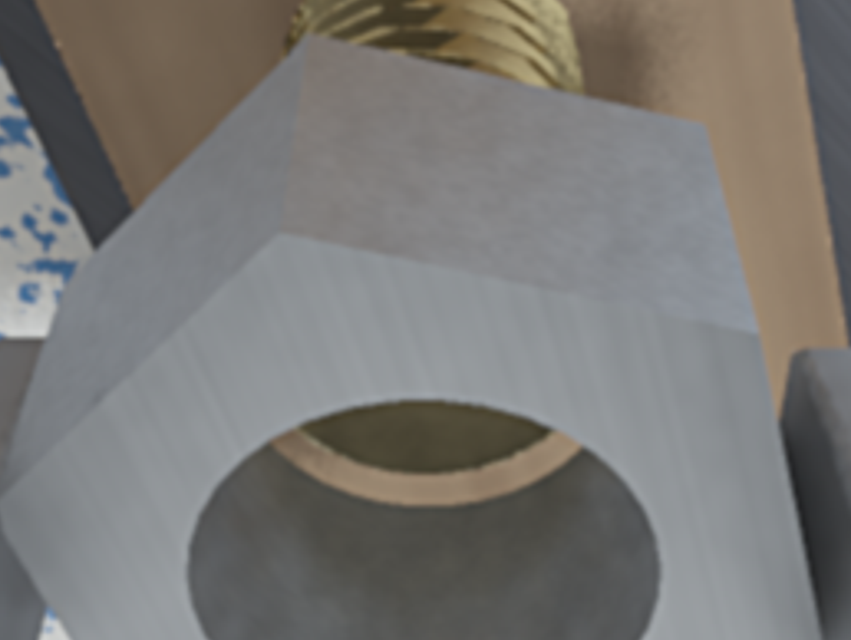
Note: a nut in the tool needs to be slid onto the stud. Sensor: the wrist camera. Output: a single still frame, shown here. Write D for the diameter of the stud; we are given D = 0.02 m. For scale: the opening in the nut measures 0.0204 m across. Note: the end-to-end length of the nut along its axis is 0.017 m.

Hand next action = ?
It's lined up and straight, so guide it straight on.
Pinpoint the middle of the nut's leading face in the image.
(427, 355)
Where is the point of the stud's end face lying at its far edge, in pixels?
(425, 474)
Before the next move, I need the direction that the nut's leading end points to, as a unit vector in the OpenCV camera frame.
[0.00, -0.62, 0.78]
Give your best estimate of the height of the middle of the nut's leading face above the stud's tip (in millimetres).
1.3 mm
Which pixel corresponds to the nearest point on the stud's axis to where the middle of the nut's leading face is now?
(426, 355)
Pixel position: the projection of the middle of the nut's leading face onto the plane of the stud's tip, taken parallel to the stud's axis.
(427, 340)
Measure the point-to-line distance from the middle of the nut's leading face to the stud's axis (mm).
0.0 mm
